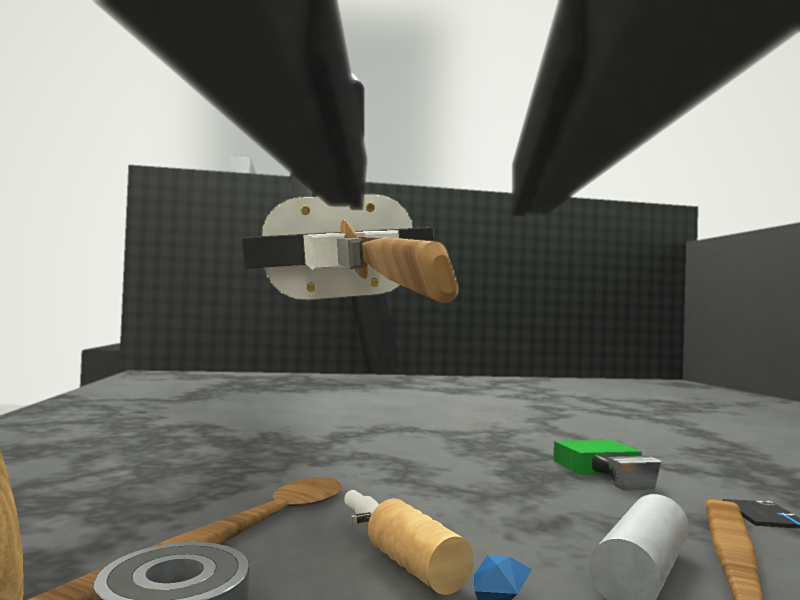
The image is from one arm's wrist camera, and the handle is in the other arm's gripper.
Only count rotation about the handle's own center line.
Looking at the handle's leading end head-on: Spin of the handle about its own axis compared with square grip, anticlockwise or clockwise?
anticlockwise
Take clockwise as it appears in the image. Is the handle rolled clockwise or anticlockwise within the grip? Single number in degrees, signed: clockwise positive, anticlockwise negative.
-16
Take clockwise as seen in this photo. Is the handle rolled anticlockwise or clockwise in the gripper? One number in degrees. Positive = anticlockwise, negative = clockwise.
16
